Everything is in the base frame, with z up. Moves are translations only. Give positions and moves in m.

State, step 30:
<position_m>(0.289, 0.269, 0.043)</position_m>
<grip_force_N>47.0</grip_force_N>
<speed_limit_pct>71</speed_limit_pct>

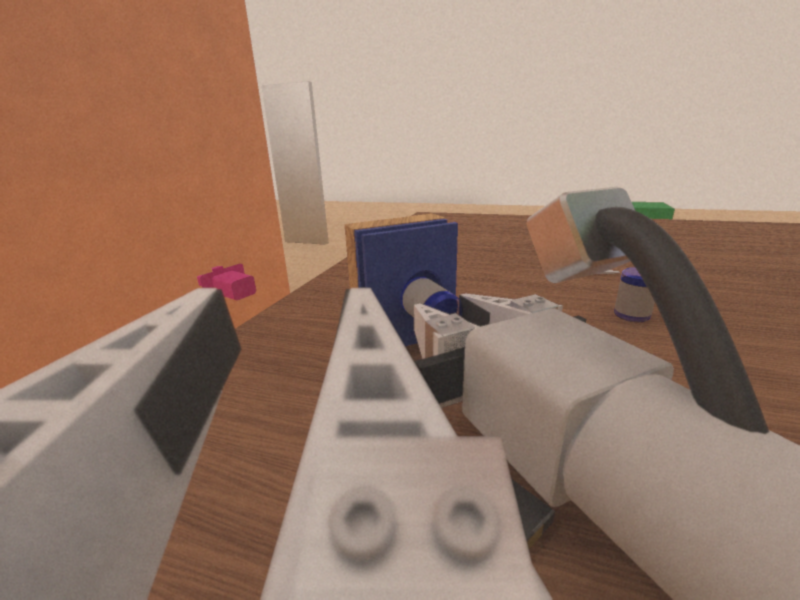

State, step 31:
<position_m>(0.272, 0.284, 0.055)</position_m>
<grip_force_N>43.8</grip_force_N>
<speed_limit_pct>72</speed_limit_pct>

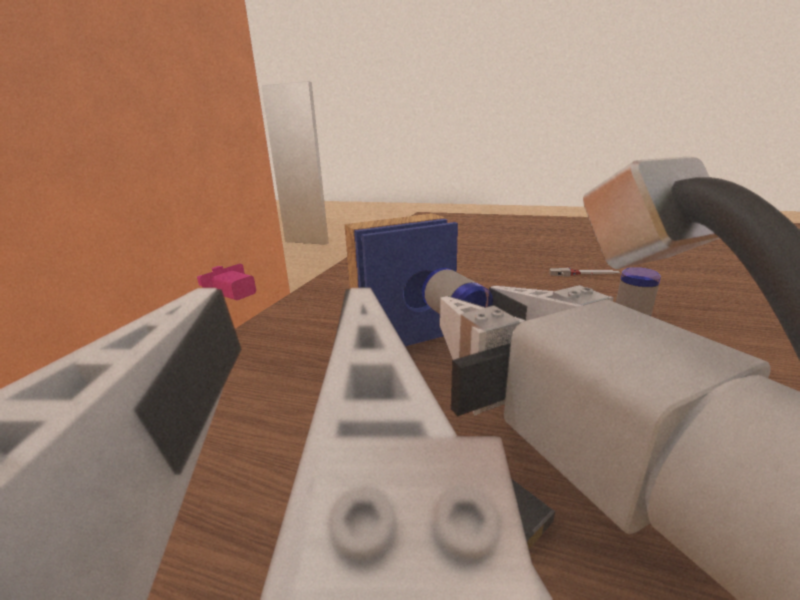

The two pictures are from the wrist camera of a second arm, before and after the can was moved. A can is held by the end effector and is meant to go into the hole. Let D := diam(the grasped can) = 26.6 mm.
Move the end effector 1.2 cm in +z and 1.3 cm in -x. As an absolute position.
(0.259, 0.284, 0.067)
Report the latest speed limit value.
72%
